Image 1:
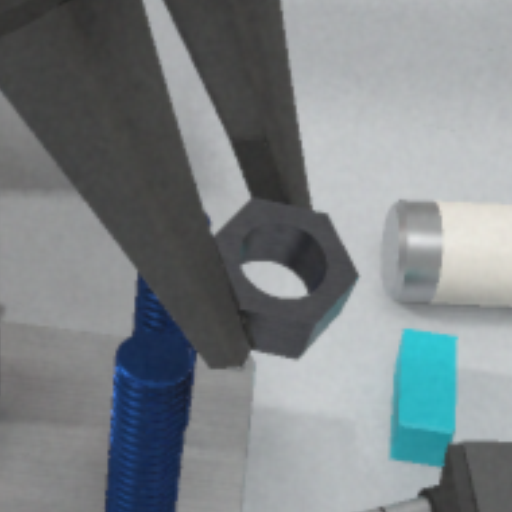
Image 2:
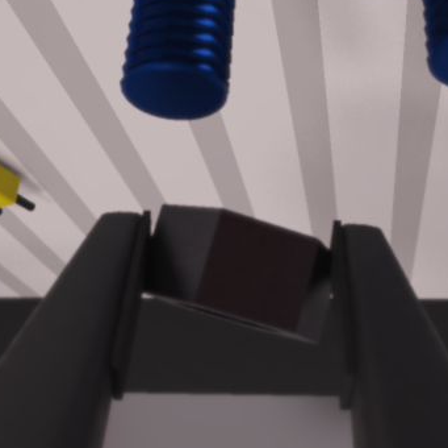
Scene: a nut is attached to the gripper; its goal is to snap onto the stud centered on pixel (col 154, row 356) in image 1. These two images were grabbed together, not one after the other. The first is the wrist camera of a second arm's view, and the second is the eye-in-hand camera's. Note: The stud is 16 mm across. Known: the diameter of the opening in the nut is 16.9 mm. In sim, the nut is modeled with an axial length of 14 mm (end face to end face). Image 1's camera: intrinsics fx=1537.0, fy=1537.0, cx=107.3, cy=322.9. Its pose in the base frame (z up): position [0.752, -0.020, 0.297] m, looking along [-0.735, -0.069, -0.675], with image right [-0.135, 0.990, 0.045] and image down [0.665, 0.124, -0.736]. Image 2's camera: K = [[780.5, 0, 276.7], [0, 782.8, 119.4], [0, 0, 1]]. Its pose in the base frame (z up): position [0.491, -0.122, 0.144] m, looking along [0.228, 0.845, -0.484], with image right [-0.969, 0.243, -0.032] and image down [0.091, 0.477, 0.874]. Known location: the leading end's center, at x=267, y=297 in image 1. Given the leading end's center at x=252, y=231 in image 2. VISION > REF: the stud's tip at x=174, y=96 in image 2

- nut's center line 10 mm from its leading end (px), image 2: x=234, y=294
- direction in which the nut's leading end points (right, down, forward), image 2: [0.26, -0.92, 0.29]
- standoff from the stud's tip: 13.3 mm
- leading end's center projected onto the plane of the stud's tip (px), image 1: x=259, y=346
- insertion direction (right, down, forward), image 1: [-0.04, 0.74, 0.67]
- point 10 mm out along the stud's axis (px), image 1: x=157, y=319
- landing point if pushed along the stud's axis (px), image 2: x=256, y=155

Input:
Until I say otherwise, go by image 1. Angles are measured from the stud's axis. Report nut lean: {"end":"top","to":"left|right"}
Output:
{"end":"top","to":"right"}
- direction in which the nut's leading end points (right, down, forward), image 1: [-0.14, 0.50, 0.85]
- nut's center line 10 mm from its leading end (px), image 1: x=278, y=270

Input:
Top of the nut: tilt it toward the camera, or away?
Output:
Away

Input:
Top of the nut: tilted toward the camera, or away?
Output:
Toward

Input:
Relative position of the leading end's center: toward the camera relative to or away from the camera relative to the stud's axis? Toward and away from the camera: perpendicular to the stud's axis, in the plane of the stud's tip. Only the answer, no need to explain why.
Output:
away

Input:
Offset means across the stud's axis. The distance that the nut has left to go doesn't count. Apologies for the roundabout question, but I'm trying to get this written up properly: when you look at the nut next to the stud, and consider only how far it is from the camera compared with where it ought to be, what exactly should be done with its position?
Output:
Move it closer to the camera
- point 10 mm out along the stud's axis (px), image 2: x=167, y=158
